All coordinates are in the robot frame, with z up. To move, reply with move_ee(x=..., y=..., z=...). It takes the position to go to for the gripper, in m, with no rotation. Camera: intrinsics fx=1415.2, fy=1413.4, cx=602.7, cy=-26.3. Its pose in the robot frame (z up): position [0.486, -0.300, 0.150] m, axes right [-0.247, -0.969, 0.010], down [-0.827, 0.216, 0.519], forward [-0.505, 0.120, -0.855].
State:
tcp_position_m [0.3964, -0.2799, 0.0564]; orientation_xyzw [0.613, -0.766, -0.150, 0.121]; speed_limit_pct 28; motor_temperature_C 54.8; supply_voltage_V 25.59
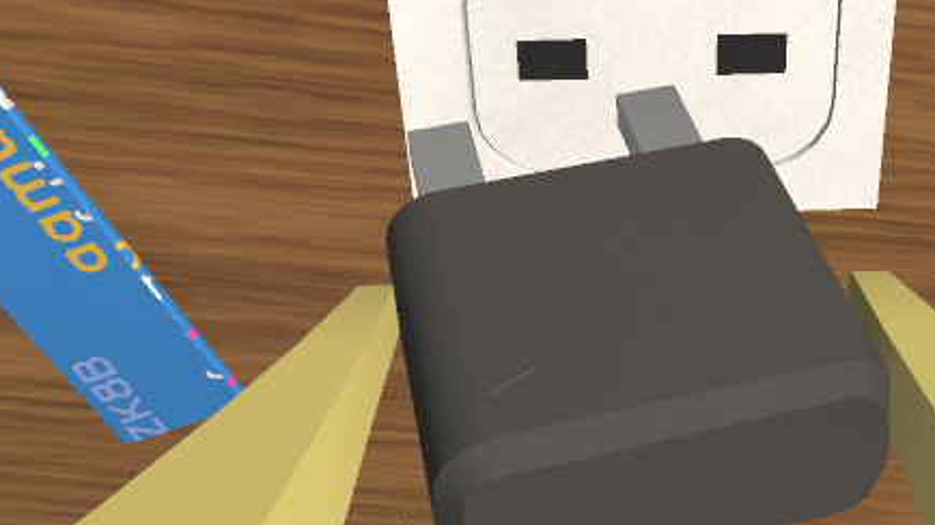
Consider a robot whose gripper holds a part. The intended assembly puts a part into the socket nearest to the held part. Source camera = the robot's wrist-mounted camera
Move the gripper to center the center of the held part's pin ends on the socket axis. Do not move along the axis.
move_ee(x=0.3944, y=-0.2915, z=0.0564)

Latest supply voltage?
25.59 V
